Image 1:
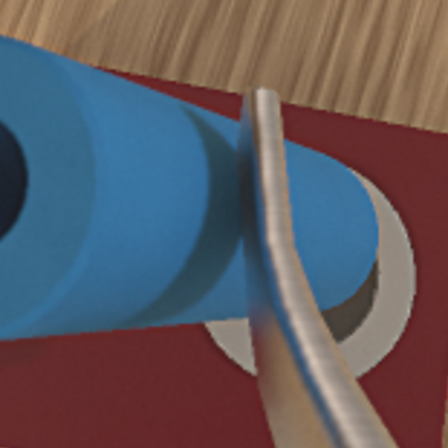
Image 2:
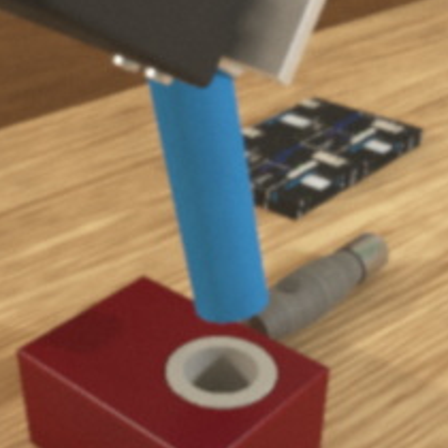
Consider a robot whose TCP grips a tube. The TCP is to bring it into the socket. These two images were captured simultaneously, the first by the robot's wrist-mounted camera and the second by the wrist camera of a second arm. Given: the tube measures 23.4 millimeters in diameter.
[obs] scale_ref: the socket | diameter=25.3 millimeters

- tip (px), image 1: (300, 229)
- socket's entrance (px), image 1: (300, 268)
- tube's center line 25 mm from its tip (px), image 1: (257, 223)
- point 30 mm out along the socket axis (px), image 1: (295, 265)
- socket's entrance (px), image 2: (220, 369)
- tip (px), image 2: (231, 303)
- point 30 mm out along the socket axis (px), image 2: (222, 294)
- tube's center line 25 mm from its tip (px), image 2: (218, 233)
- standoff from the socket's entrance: 2.4 cm
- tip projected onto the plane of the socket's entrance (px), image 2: (230, 361)
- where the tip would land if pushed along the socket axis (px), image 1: (304, 235)
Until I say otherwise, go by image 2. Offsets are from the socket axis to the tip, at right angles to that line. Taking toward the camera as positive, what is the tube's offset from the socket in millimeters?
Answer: -4 mm
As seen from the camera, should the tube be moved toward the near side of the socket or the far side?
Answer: near
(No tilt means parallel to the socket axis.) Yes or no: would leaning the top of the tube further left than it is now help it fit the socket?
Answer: no
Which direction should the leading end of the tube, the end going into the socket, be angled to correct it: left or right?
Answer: left
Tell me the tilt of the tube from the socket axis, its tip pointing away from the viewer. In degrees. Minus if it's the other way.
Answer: -5
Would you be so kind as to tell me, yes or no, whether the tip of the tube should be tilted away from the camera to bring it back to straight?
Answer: Yes
